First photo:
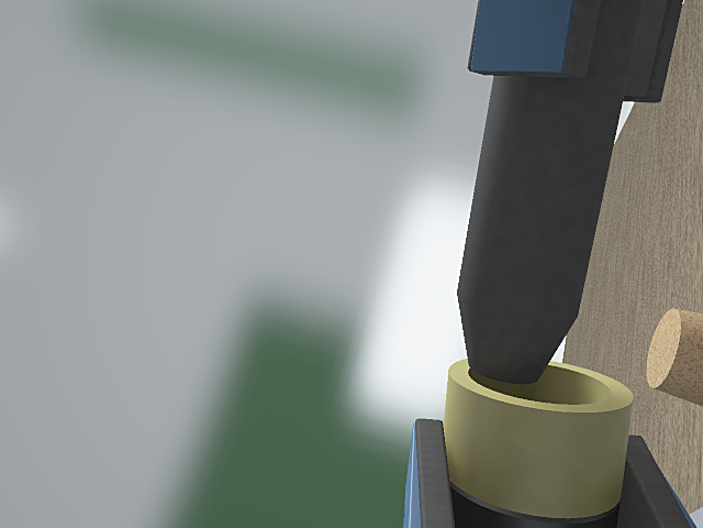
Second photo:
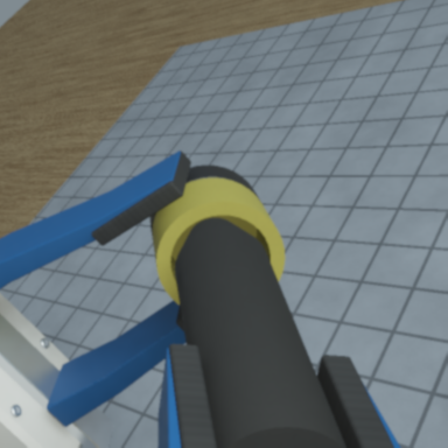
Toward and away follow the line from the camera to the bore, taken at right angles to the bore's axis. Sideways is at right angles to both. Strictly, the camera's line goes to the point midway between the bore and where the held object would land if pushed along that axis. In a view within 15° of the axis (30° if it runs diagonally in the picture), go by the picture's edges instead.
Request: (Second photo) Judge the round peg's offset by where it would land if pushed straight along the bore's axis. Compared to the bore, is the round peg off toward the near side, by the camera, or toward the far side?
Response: Toward the near side, 7 mm.

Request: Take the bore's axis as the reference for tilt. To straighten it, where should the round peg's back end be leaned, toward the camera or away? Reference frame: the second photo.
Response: It should be leaned toward the camera.

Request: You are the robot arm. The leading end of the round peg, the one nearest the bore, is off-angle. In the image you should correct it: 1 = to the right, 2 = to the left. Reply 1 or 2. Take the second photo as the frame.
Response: 2
